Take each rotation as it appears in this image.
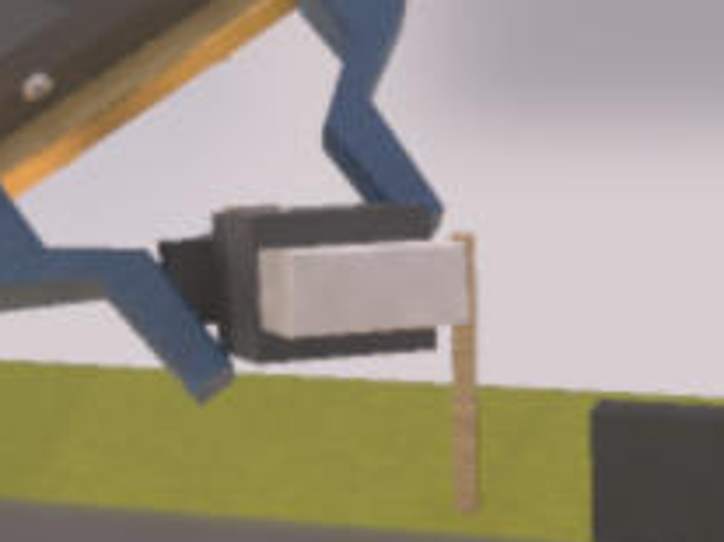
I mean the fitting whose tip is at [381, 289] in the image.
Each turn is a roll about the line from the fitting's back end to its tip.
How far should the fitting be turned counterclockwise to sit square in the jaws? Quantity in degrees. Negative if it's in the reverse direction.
32

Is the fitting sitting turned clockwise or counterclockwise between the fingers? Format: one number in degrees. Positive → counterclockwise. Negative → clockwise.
-32
